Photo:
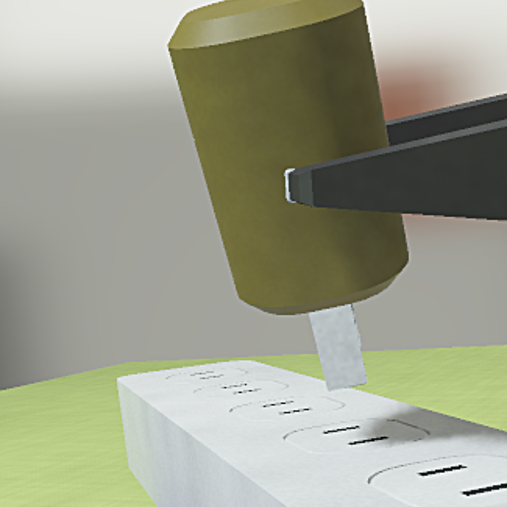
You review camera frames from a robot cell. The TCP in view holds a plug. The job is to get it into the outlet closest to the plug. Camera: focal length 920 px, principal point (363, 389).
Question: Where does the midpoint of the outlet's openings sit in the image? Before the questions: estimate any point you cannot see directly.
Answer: (354, 435)
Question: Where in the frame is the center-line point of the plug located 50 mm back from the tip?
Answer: (271, 45)
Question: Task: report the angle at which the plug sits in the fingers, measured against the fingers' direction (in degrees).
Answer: 102.4°
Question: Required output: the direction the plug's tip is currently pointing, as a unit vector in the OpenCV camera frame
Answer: [0.19, 0.86, 0.48]
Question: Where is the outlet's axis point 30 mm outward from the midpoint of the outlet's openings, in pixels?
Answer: (336, 258)
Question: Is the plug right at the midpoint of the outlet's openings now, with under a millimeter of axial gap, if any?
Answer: no
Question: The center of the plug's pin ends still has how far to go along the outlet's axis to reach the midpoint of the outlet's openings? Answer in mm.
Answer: 13 mm
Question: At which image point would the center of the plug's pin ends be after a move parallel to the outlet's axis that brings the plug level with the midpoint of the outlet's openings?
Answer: (353, 443)
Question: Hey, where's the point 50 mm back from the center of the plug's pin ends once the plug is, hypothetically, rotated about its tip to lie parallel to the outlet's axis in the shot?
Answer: (312, 44)
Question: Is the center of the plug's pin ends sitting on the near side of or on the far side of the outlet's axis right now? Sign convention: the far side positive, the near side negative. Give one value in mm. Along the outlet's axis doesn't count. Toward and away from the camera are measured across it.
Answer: -7
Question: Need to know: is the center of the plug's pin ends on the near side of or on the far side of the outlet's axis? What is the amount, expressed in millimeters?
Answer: near side, 7 mm
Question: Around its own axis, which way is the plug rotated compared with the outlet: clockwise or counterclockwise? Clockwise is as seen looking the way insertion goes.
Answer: clockwise
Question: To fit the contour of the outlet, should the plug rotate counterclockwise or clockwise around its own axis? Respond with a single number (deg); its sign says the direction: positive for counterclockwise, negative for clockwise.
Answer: +20.4
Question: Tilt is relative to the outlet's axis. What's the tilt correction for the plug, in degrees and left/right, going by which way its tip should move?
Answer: 6.3° left
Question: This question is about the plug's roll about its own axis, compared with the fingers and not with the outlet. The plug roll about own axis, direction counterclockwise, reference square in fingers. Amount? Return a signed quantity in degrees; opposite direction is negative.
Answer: -20.6
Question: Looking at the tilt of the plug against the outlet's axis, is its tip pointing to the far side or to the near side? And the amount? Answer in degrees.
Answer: far side, 20.5°
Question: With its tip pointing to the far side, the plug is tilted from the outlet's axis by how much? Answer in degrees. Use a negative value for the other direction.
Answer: +20.5
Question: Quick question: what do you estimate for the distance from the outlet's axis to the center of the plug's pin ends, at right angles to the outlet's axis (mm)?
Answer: 7 mm
